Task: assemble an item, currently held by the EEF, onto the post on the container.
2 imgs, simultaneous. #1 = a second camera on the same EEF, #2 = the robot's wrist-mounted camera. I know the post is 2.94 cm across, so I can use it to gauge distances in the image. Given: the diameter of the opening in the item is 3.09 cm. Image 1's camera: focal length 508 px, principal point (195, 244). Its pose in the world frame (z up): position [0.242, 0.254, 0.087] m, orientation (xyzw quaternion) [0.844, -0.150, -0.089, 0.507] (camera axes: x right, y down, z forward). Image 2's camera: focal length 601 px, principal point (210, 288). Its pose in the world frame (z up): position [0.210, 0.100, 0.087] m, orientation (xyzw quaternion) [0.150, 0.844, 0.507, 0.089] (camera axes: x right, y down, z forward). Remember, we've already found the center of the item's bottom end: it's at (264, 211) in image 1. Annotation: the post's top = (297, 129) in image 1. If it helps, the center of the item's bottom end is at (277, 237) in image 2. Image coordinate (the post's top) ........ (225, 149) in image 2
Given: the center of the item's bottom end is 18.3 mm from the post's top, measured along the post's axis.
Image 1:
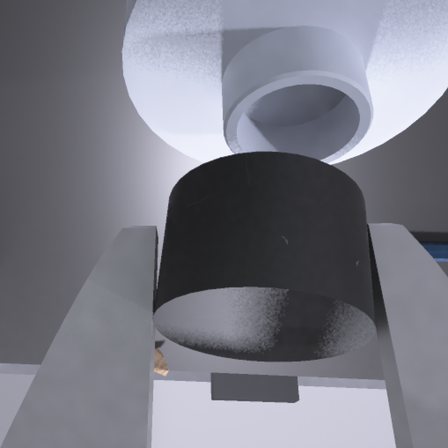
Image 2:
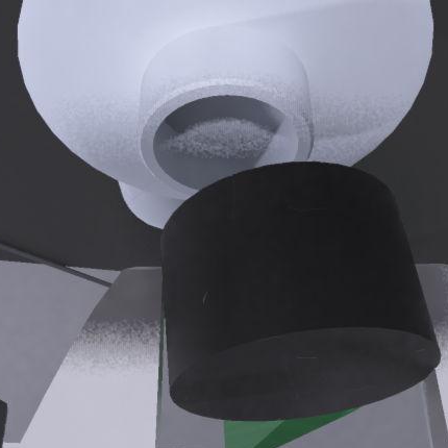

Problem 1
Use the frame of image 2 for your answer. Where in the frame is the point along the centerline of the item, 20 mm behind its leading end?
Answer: (299, 361)
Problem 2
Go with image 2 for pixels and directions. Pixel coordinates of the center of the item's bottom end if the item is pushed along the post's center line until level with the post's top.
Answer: (271, 143)
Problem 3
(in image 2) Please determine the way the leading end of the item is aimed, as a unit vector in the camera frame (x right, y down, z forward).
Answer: [-0.09, -0.88, 0.47]
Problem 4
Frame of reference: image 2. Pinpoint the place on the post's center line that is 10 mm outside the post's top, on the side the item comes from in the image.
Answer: (226, 198)
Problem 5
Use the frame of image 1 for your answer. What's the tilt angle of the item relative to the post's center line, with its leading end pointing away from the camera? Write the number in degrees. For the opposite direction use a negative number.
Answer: +1
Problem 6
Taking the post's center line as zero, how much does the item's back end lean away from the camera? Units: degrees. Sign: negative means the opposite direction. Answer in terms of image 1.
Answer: -1
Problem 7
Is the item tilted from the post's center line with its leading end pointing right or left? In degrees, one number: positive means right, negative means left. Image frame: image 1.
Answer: +5
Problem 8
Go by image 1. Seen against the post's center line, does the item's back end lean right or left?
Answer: Left
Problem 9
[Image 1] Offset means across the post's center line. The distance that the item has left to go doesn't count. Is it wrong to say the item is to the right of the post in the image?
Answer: Yes
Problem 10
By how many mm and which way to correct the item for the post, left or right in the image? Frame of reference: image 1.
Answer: 7.7 mm right
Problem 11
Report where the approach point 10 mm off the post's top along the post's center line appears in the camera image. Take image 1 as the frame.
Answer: (302, 170)
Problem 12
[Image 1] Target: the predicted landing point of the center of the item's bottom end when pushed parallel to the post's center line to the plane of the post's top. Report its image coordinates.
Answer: (258, 134)
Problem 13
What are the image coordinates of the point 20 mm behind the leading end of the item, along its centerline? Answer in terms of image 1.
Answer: (261, 313)
